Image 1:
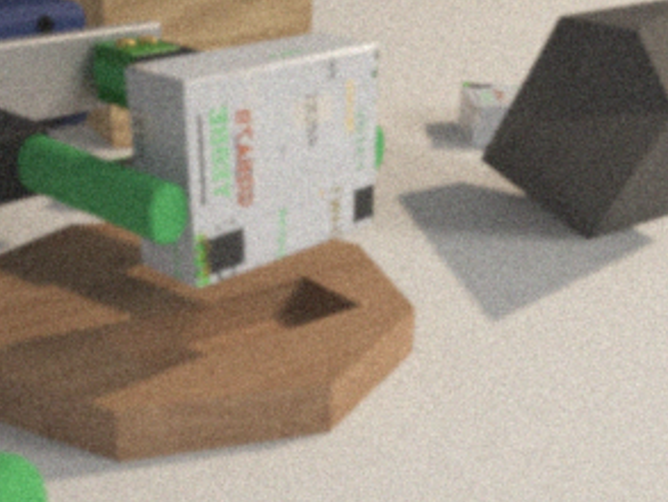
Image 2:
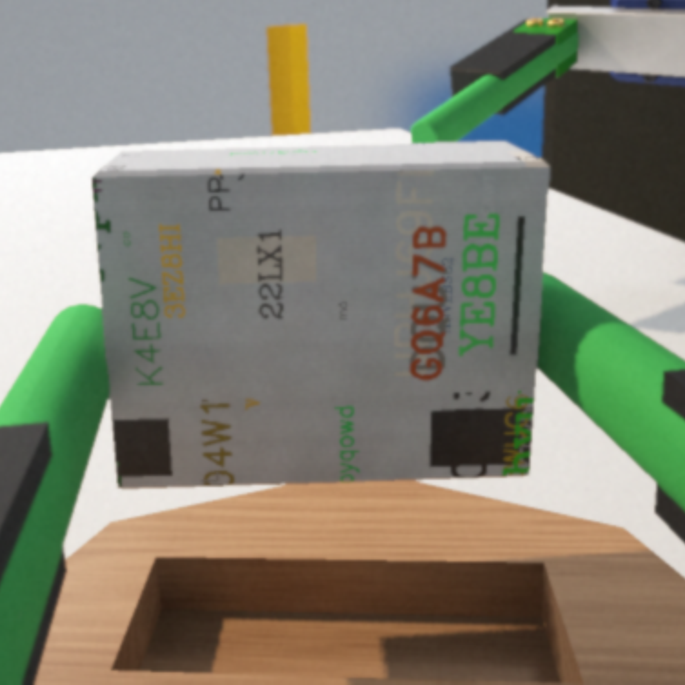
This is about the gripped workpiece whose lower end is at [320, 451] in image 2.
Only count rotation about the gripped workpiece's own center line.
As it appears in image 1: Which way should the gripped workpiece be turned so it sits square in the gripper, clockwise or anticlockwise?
Anticlockwise
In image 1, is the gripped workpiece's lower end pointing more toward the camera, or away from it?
Away
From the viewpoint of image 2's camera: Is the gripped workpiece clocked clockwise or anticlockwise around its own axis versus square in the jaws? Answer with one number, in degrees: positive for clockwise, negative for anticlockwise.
+4
